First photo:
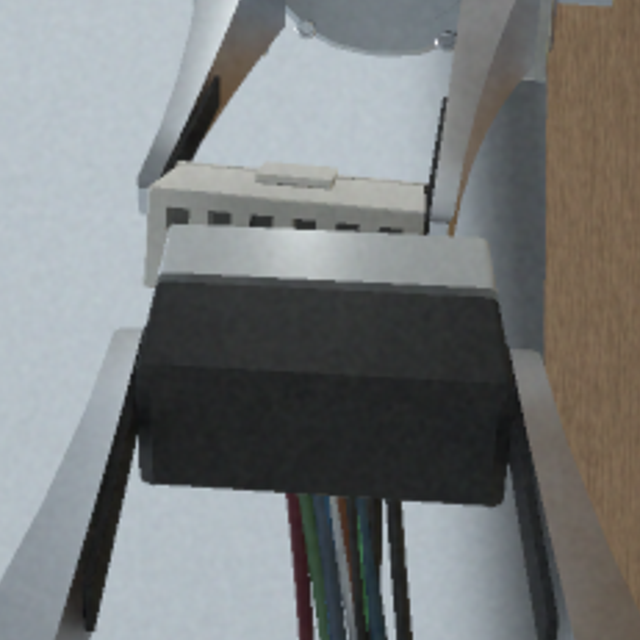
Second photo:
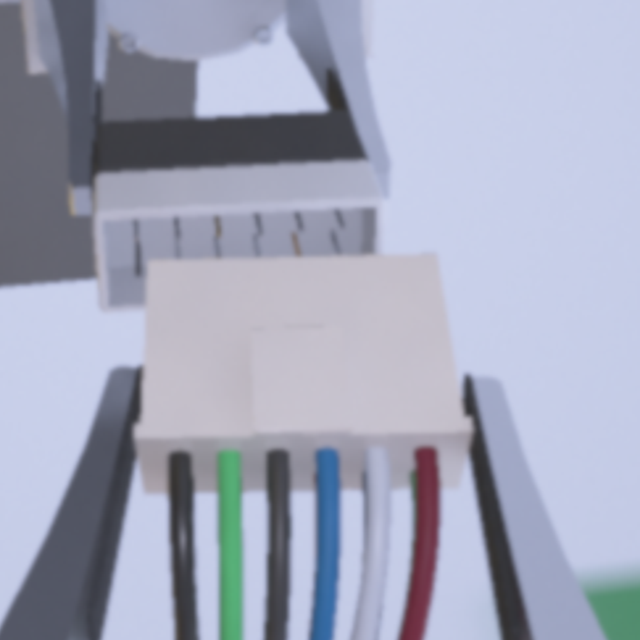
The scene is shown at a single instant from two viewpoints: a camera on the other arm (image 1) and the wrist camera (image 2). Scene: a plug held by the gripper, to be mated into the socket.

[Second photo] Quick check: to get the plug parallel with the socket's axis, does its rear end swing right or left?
Right
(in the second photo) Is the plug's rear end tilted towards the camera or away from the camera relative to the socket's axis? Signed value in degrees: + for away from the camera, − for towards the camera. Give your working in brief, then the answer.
If it were straight, the plug would be seen about 34° from end-on
It's seen about 55° from end-on
Its rear end leans 55 - 34 = 21° away from the camera, so its leading end points towards the camera
Answer: 21
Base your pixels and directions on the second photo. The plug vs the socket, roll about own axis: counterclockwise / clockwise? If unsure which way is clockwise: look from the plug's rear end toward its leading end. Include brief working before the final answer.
Across its leading end, its midline runs from [151, 289] to [432, 283]
Matched to the socket, that would run from [151, 287] to [431, 285]
So it's rolled about 2° counterclockwise
Answer: Counterclockwise
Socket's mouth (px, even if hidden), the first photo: [325, 284]
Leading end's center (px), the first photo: [281, 250]
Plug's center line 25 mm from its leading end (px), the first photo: [297, 219]
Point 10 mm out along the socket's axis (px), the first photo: [326, 243]
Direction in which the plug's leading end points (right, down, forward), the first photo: [-0.16, 0.03, -0.99]
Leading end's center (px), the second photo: [291, 286]
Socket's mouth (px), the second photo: [240, 257]
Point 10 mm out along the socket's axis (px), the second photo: [247, 296]
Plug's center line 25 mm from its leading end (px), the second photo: [301, 451]
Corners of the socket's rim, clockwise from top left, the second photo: [102, 220], [377, 206], [373, 292], [108, 306]
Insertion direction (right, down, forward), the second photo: [-0.05, -0.42, 0.90]
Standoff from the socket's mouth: 7.9 mm
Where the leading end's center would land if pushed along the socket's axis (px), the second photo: [284, 255]
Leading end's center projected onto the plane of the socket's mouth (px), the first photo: [278, 283]
